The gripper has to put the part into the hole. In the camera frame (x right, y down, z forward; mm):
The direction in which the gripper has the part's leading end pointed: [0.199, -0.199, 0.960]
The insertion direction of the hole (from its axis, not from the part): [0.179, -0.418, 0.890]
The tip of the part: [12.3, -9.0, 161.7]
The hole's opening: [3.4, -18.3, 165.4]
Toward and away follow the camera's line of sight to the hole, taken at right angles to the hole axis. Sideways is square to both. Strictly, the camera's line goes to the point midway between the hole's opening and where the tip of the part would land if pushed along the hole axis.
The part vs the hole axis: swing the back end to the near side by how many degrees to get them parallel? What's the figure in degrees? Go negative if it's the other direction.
-12
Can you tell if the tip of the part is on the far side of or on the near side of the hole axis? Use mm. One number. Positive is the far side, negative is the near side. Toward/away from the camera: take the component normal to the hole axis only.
3.2
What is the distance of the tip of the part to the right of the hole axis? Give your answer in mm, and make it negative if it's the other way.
11.8
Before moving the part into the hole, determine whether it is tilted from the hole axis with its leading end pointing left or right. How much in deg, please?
Right, 6°
